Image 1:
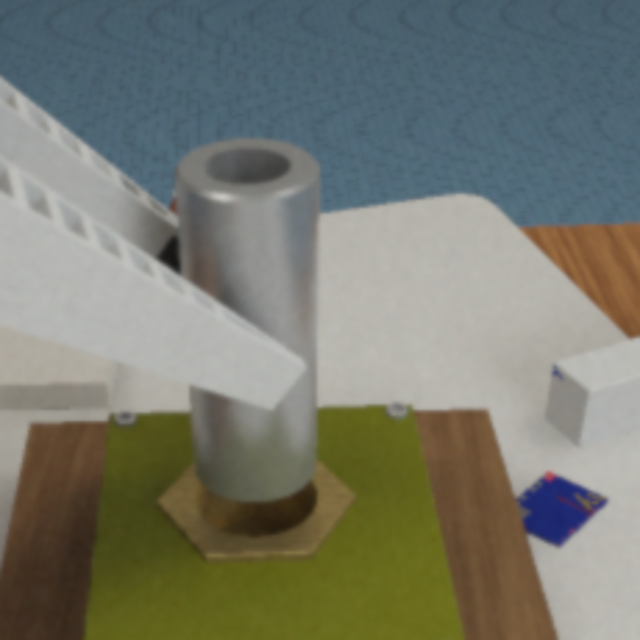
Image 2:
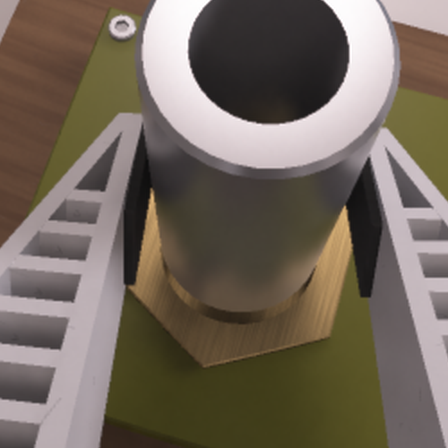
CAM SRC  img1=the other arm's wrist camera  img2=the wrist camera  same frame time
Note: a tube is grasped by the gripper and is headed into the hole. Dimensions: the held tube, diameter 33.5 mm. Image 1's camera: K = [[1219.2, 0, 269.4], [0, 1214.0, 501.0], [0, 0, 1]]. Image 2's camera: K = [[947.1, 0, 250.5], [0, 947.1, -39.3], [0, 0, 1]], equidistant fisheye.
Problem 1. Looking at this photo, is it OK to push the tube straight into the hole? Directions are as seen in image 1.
Yes. It's lined up and straight, so guide it straight in.

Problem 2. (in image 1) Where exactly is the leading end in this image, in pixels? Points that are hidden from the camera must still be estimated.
(255, 463)

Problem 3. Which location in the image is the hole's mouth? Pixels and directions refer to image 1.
(256, 496)

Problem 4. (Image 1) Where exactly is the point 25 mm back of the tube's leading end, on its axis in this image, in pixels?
(253, 387)

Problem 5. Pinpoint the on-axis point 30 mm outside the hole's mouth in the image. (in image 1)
(254, 409)

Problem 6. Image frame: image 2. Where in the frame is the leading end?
(241, 233)

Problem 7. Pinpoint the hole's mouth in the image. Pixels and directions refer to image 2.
(239, 247)

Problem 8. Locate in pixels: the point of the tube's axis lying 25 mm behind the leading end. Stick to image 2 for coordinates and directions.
(246, 197)

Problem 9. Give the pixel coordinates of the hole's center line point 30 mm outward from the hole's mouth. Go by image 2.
(245, 208)

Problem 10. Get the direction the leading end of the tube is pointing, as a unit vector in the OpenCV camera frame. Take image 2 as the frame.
[-0.05, 0.53, 0.85]

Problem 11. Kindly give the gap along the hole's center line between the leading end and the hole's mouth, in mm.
11.7

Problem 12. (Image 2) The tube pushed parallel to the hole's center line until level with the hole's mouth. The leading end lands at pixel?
(238, 247)

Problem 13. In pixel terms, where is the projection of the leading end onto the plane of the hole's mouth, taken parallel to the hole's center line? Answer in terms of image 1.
(256, 496)
